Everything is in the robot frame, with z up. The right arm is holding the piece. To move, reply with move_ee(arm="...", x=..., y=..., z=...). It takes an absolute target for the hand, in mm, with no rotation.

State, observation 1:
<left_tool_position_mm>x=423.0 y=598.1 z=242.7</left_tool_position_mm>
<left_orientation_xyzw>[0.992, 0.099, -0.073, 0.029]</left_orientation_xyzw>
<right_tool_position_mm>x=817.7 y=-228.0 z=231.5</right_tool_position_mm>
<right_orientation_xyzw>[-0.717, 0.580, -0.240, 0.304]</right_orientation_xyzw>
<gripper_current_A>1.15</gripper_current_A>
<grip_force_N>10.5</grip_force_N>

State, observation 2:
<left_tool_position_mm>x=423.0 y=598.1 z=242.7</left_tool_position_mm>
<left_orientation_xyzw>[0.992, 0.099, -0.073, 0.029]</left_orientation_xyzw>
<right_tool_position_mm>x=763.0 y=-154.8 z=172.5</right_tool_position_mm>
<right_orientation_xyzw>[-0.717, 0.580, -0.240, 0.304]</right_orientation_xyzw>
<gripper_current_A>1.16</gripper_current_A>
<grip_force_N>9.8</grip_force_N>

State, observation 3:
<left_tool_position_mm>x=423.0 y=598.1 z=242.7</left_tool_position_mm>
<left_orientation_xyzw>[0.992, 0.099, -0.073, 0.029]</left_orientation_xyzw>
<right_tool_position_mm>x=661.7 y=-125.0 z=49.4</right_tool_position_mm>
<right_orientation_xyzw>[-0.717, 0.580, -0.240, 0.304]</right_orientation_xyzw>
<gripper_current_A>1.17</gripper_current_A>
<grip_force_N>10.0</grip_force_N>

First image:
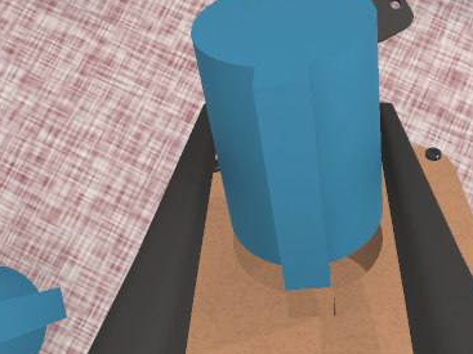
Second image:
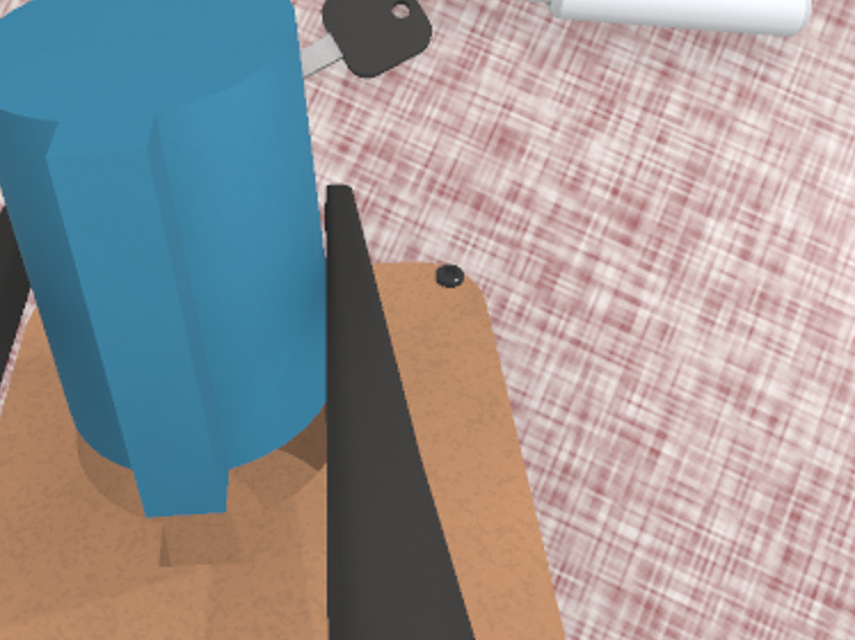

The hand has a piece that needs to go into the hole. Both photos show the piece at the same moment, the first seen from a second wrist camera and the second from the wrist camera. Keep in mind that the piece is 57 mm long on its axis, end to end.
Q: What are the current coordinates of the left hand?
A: x=423.0 y=598.1 z=242.7

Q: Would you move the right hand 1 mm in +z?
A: move_ee(arm="right", x=661.7, y=-125.0, z=50.4)

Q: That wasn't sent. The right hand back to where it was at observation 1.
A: move_ee(arm="right", x=817.7, y=-228.0, z=231.5)
